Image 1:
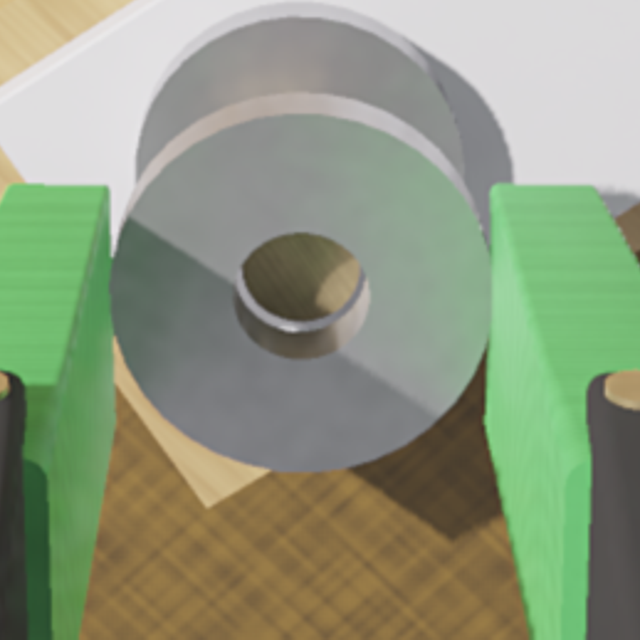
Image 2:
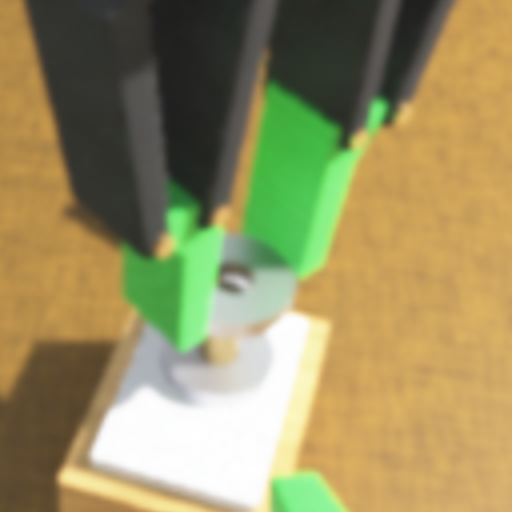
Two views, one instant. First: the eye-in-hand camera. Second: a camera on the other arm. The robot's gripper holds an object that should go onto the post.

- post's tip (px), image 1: (300, 267)
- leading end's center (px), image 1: (300, 269)
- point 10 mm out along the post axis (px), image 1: (301, 315)
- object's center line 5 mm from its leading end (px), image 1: (300, 293)
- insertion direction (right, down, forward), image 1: [0.02, -0.22, 0.98]
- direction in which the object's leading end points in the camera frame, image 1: [0.02, -0.22, 0.98]
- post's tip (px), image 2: (228, 295)
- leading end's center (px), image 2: (229, 292)
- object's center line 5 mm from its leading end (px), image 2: (232, 279)
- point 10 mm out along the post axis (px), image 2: (233, 268)
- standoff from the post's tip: 1 mm
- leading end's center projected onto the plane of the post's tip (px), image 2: (229, 295)
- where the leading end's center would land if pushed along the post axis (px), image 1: (300, 263)
